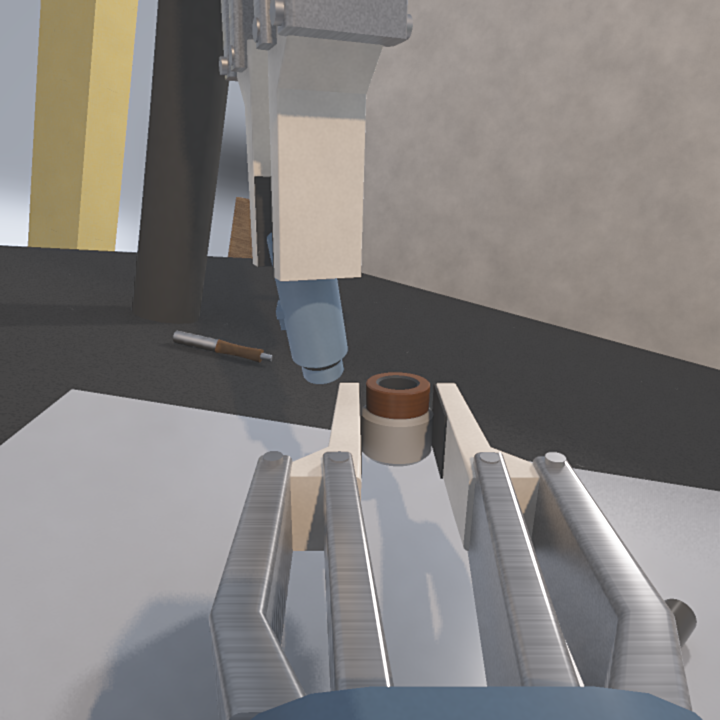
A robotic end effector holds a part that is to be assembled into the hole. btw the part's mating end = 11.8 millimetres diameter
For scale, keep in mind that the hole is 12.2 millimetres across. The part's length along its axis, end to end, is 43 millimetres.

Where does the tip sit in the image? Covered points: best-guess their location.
(323,372)
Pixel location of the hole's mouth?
(398,382)
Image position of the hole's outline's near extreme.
(399,389)
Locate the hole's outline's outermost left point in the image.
(378,382)
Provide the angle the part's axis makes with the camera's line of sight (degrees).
57°
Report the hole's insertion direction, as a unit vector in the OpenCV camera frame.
[-0.01, 0.95, 0.30]
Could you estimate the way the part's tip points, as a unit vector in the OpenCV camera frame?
[0.12, 0.84, 0.53]
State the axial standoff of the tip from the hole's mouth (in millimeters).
5.7 mm
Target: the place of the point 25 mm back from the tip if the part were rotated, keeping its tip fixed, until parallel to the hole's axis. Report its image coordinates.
(323,288)
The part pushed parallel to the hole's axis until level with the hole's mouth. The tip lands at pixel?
(323,391)
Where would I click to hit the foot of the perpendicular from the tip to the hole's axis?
(398,364)
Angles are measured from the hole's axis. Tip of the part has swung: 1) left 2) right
2
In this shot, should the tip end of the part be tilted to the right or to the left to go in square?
It should be tilted to the left.
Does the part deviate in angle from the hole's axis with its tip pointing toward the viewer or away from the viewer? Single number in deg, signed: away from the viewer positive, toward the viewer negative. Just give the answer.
15
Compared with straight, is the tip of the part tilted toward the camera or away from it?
The tip is tilted 15° away from the camera.
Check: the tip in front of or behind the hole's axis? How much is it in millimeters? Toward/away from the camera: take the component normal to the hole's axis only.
In front, 8.8 mm
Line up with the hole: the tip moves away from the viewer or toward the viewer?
Away
